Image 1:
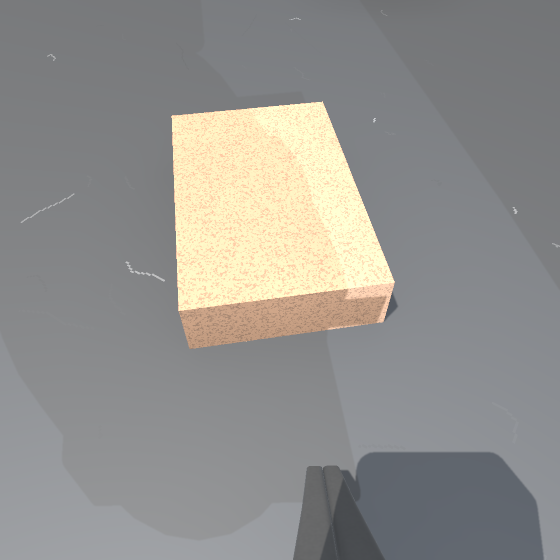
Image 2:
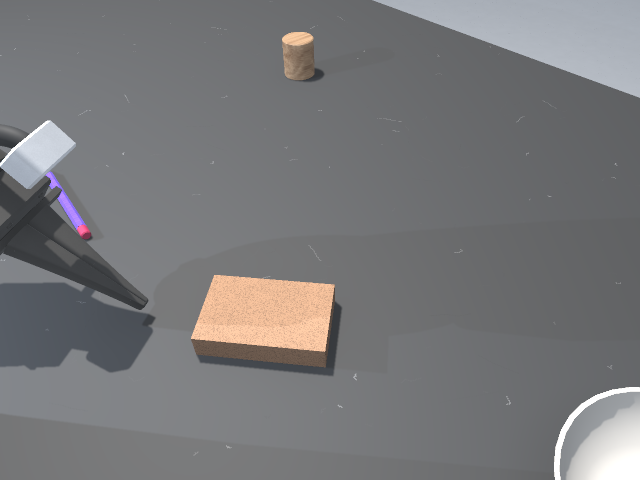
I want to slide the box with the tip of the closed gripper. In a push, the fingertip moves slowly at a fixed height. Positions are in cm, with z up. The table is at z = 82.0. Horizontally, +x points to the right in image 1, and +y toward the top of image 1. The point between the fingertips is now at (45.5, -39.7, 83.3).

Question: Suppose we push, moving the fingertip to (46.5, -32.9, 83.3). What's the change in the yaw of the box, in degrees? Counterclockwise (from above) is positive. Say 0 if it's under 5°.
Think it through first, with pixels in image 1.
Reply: The push goes from (322, 482) to (343, 267).
In image 1, it goes mostly up.
The center of mass is at (265, 207). Projected to the push's height, it's at (265, 202).
The push's line passes right of the center of mass.
Pushing up, right of the center of mass, turns it counterclockwise.
Answer: 9

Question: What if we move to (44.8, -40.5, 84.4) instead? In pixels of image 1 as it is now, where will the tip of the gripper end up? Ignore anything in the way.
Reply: (297, 507)

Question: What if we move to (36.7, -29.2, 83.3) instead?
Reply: (73, 194)
